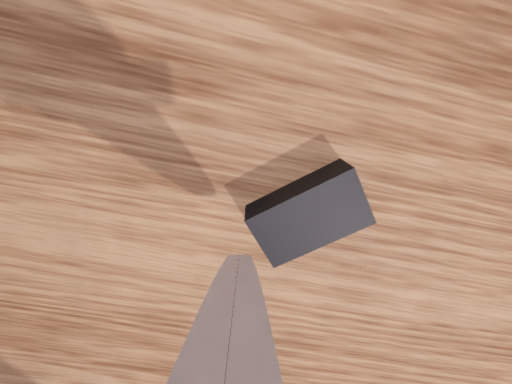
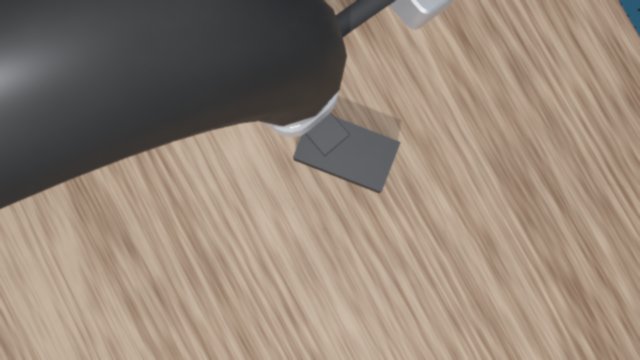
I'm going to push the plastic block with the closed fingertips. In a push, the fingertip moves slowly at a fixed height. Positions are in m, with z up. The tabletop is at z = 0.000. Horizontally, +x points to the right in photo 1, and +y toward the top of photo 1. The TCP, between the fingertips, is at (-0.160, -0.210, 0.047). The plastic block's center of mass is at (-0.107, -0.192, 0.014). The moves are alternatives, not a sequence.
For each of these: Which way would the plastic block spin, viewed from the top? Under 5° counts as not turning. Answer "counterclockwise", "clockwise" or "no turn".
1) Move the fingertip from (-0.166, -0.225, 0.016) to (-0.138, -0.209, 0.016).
no turn
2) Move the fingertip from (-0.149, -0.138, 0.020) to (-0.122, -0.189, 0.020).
counterclockwise
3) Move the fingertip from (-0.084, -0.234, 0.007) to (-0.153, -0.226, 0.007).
clockwise
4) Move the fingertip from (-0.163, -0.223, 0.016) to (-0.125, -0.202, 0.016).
no turn
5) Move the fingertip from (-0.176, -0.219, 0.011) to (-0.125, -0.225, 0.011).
counterclockwise
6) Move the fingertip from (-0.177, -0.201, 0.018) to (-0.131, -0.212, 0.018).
counterclockwise
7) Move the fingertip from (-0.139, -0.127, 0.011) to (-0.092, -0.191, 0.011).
clockwise
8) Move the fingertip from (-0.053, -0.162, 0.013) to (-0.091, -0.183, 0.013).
no turn
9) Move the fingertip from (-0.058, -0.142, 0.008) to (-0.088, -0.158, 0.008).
counterclockwise
